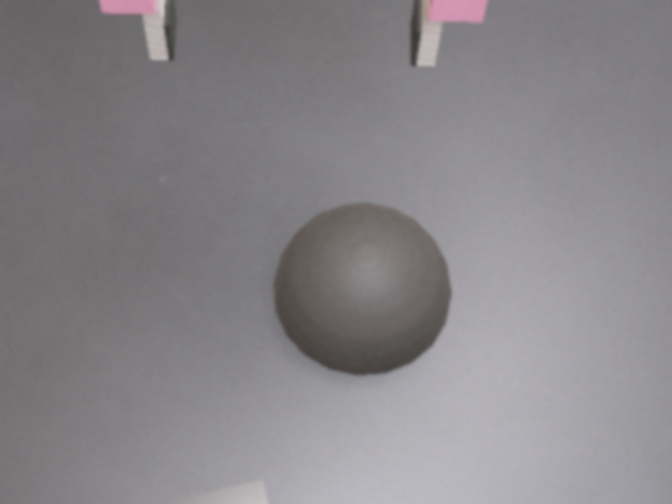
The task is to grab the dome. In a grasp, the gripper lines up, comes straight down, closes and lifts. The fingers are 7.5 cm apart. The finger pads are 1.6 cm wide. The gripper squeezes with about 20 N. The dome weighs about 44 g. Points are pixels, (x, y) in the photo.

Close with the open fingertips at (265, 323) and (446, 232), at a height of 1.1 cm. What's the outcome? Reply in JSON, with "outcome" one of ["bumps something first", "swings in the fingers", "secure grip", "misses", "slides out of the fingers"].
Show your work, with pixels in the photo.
Way in: clear.
The fingers overlap it by 2.2 cm from their tips.
Width at the pads: 6.1 cm
Once gripped, the pads press on it about 20° from head-on.
Weight: about 44 g
Center of mass: (363, 278), 0.2 cm horizontally from the middle of where it's gripped
The pads can hold that.
Answer: {"outcome": "secure grip"}
